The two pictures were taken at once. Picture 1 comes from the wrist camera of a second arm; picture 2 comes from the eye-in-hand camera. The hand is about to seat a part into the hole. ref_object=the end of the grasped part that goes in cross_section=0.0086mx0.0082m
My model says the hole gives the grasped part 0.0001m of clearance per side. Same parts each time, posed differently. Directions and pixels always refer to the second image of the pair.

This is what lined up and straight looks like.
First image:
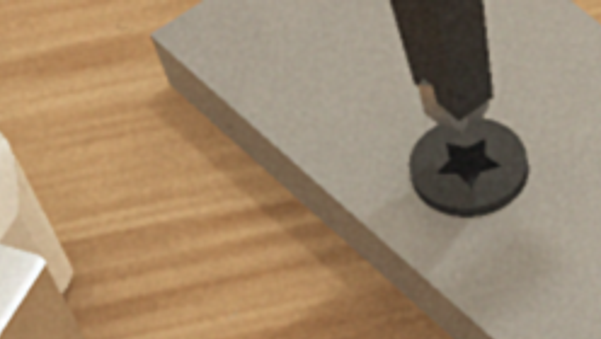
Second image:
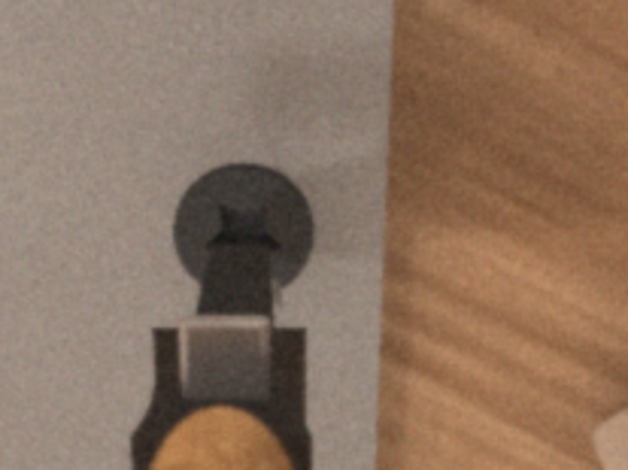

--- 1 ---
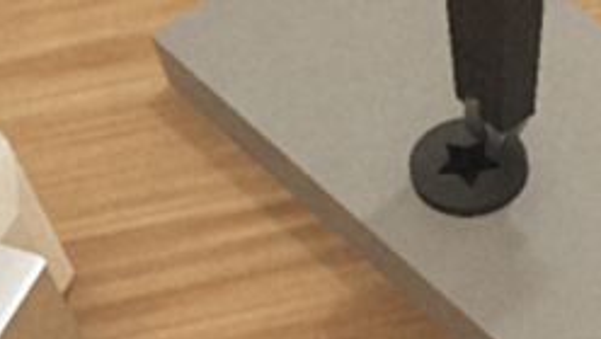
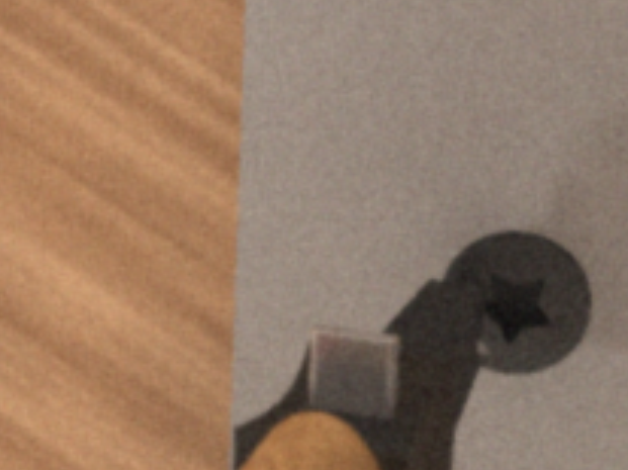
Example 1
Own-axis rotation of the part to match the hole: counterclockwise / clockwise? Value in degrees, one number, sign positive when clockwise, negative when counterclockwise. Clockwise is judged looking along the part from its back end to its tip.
+3

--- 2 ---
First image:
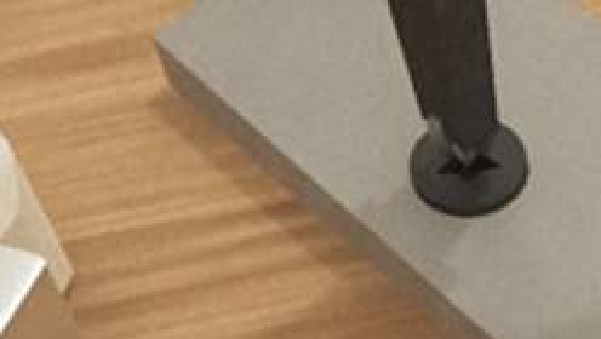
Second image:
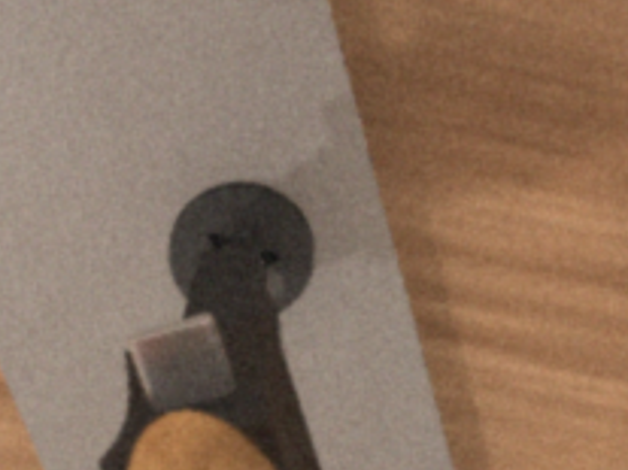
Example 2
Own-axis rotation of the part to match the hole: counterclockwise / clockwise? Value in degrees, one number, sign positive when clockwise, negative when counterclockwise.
0

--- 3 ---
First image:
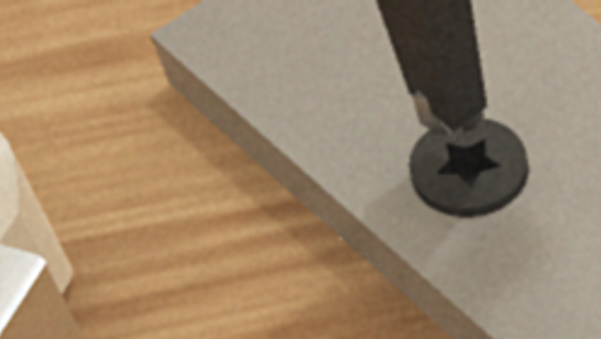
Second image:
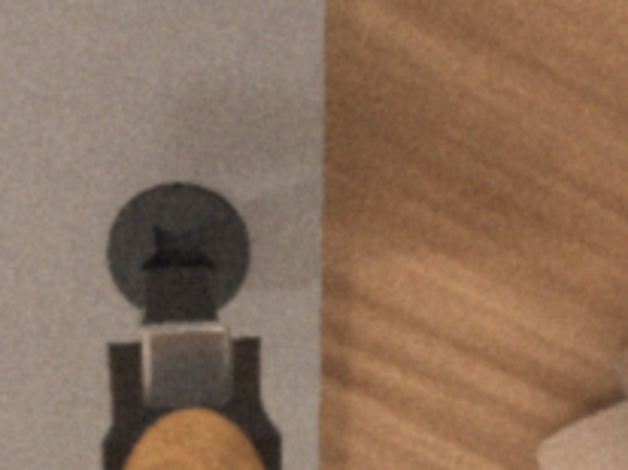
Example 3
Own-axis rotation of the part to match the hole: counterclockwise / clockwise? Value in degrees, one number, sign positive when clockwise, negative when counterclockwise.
0

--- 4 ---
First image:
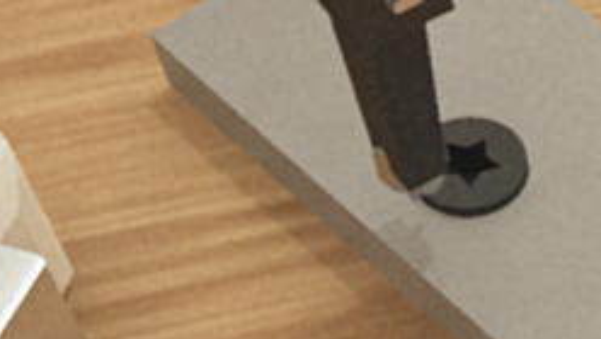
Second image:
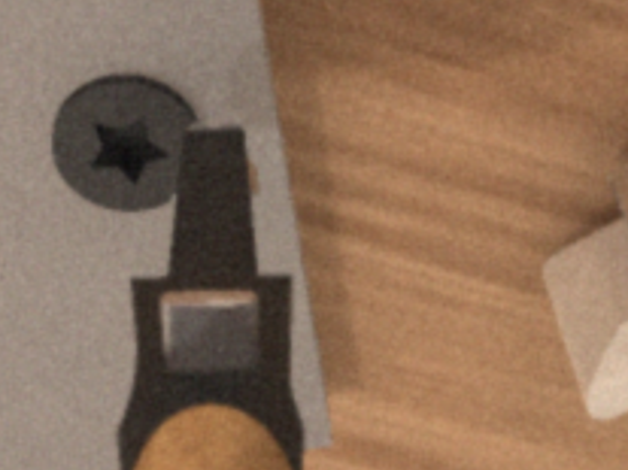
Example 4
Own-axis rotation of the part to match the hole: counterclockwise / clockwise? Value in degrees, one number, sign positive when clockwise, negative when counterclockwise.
-9

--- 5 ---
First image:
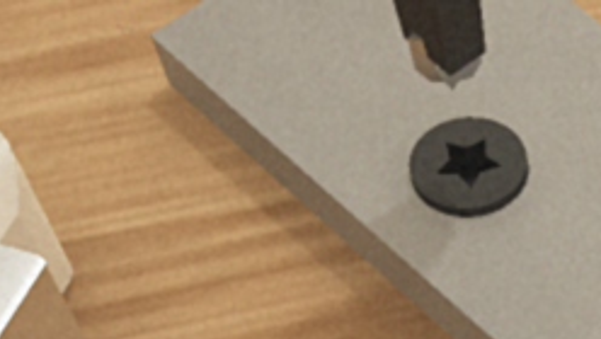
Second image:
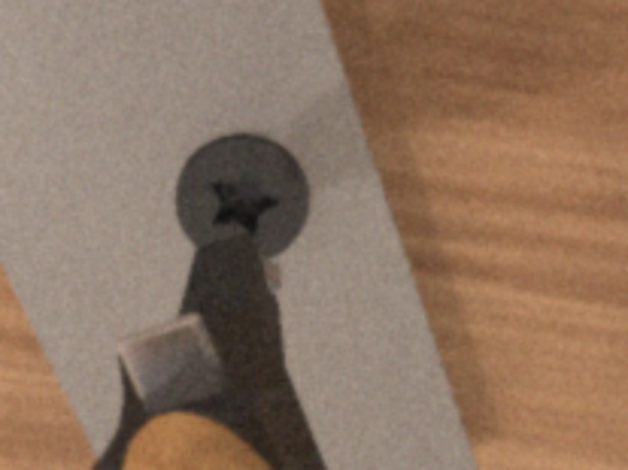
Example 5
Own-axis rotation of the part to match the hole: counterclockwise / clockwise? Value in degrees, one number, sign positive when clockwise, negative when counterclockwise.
0
